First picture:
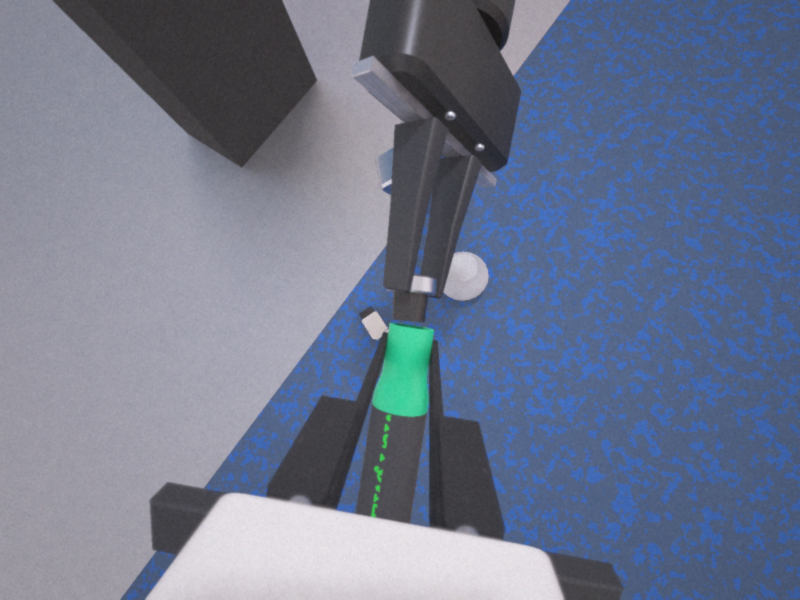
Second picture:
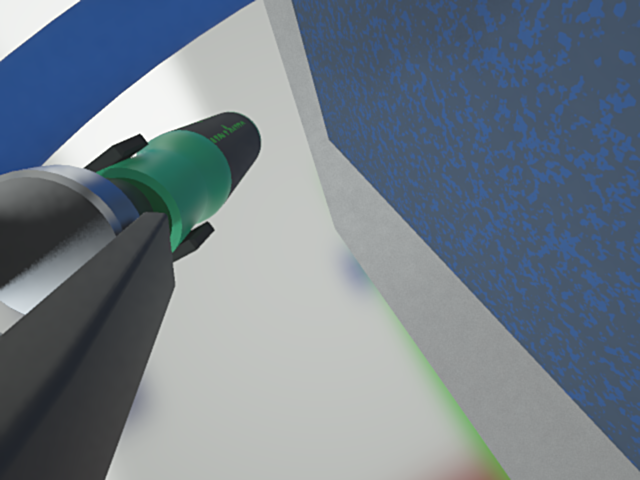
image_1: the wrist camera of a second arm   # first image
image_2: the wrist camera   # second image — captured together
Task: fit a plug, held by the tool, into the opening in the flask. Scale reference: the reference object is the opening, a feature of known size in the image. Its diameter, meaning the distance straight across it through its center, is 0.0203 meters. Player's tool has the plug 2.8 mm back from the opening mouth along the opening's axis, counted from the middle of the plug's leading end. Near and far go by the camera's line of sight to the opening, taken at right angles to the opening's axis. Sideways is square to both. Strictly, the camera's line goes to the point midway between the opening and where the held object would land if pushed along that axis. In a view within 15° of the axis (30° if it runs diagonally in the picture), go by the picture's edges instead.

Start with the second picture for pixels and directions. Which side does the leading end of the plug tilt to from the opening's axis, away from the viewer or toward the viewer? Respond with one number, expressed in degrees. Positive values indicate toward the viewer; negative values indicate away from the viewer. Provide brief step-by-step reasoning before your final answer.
If it were straight, the plug would be seen about 32° from end-on
It's seen about 30° from end-on
Its rear end leans 32 - 30 = 2° toward the viewer, so its leading end points away from the viewer
Answer: -2

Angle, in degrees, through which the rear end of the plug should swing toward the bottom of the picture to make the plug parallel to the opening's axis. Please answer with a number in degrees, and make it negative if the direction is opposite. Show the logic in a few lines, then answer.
Leading end at (114, 217)
20 mm back along its center line: (60, 244)
If it were straight, that would be at (62, 253)
The difference has a component of 8.1 px toward the top of the picture
At about 6.06 px/mm, that's 8.1 / 6.06 = 1.3 mm
Its rear end leans asin(1.3 / 20) = 4° that way, so its leading end points toward the bottom of the picture
Answer: +4
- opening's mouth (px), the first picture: (411, 326)
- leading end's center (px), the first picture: (408, 321)
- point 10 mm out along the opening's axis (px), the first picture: (414, 308)
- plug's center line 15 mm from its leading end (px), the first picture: (410, 294)
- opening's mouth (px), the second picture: (128, 220)
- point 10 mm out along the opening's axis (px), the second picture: (107, 235)
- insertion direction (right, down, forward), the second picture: [-0.01, -0.38, 0.93]
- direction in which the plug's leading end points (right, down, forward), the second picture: [-0.02, -0.30, 0.95]
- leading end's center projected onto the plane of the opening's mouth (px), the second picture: (120, 213)
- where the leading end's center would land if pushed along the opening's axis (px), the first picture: (407, 326)

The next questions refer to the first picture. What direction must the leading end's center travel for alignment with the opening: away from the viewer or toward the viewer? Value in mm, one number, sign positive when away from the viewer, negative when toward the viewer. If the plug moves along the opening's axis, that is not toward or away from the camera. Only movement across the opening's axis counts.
+0.4
